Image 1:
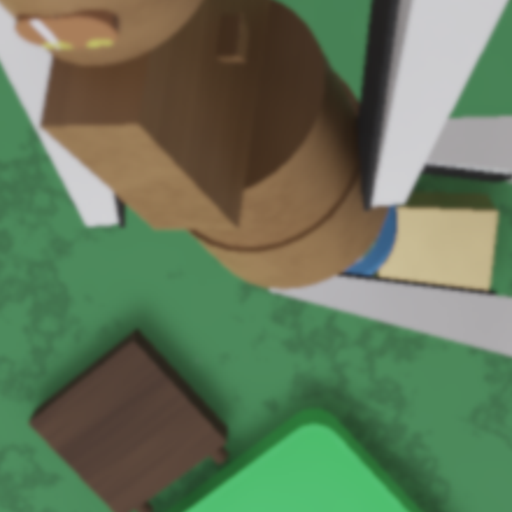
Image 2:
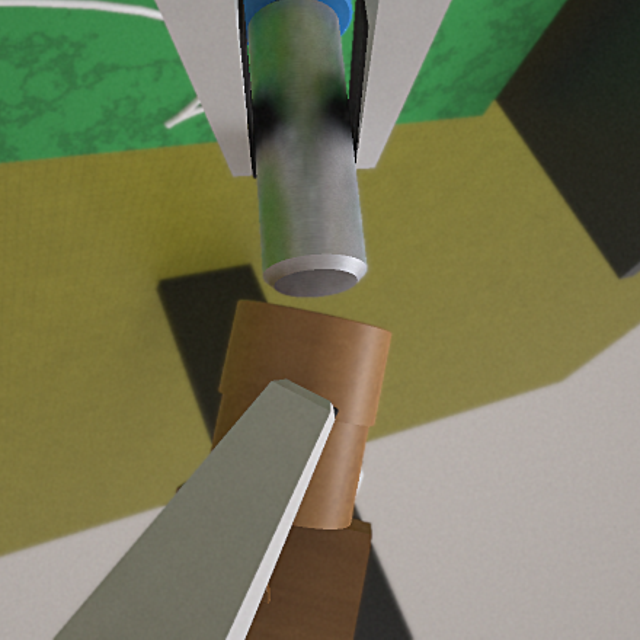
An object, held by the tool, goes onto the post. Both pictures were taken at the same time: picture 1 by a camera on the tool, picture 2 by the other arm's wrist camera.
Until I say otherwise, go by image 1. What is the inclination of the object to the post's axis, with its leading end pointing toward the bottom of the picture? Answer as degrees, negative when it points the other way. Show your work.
Leading end at [294, 195]
50 mm back along its center line: [170, 34]
If it were straight, that would be at [259, 165]
The difference has a component of 138.4 px toward the top of the picture
At about 9.28 px/mm, that's 138.4 / 9.28 = 14.9 mm
Its tail end leans asin(14.9 / 50) = 17° that way, so its leading end points toward the bottom of the picture
Final answer: 17
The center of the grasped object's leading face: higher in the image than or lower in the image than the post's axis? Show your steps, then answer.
Leading end at [294, 195], post at [314, 203]
Gap along the axis ≈ 5.3 mm
Pushed straight on, it lands at [296, 197]
Its miss has a component of 6.2 px toward the top of the picture
Scale that way ≈ 6.65 px/mm
Offset = 6.2 / 6.65 = 0.9 mm
Final answer: Higher
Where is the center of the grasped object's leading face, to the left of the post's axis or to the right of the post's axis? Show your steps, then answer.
Leading end at [294, 195], post at [314, 203]
Gap along the axis ≈ 5.3 mm
Pushed straight on, it lands at [296, 197]
Its miss has a component of 17.9 px to the left
Scale that way ≈ 6.66 px/mm
Offset = 17.9 / 6.66 = 2.7 mm
Final answer: Left
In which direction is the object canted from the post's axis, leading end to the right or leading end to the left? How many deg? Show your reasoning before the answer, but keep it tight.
Leading end at [294, 195]
50 mm back along its center line: [170, 34]
If it were straight, that would be at [259, 165]
The difference has a component of 93.9 px to the left
At about 9.12 px/mm, that's 93.9 / 9.12 = 10.3 mm
Its tail end leans asin(10.3 / 50) = 12° that way, so its leading end points to the right
Final answer: Right, 12 degrees
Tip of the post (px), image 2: [315, 284]
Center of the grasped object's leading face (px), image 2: [314, 316]
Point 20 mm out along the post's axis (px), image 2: [325, 391]
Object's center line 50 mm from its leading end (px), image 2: [258, 591]
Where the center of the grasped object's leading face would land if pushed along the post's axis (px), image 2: [312, 289]
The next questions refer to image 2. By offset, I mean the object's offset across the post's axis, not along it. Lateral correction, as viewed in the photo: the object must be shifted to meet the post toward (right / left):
Right
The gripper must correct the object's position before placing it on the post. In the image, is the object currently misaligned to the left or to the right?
To the left
